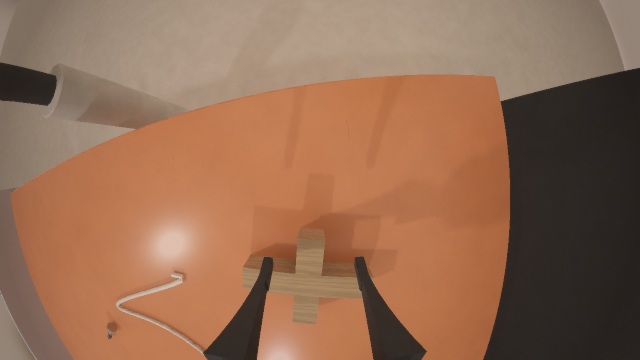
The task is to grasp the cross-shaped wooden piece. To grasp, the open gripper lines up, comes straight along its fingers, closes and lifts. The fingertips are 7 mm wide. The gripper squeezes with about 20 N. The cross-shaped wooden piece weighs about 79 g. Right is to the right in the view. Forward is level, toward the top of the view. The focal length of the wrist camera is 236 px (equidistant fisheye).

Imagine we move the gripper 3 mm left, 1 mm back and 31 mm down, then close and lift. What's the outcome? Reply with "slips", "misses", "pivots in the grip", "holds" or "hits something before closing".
holds
